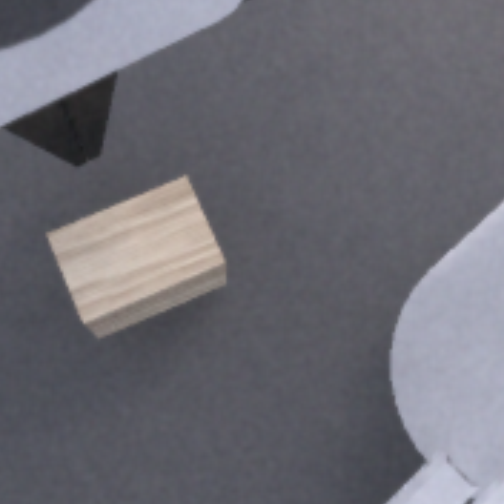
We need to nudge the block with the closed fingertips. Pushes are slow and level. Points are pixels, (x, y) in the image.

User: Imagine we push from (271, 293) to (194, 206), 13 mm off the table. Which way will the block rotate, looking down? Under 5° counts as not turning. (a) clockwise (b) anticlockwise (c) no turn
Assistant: b
